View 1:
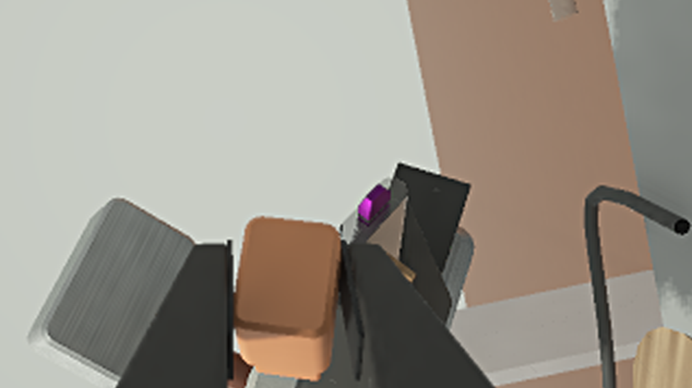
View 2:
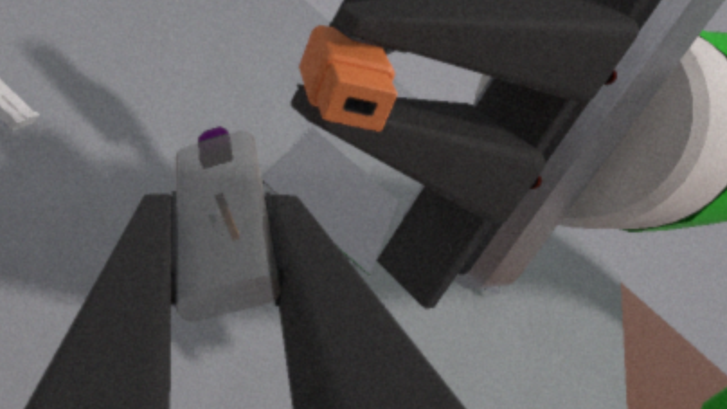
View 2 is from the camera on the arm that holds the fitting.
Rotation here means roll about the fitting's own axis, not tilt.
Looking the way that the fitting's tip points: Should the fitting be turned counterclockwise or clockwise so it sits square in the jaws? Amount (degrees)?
20° clockwise
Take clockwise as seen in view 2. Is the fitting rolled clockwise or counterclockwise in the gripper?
counterclockwise
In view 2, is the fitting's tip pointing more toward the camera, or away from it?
away
